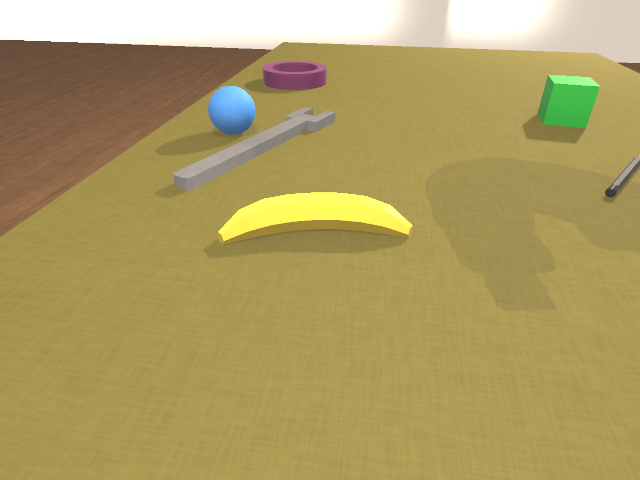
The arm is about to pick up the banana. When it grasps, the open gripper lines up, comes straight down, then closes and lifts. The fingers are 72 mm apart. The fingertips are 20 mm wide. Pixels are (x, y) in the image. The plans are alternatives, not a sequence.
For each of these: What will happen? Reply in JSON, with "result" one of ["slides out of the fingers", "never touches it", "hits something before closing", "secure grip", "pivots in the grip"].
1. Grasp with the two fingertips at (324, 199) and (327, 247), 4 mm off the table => {"result": "secure grip"}
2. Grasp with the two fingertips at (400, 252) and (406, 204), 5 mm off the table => {"result": "secure grip"}
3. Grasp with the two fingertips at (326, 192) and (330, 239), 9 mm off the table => {"result": "secure grip"}
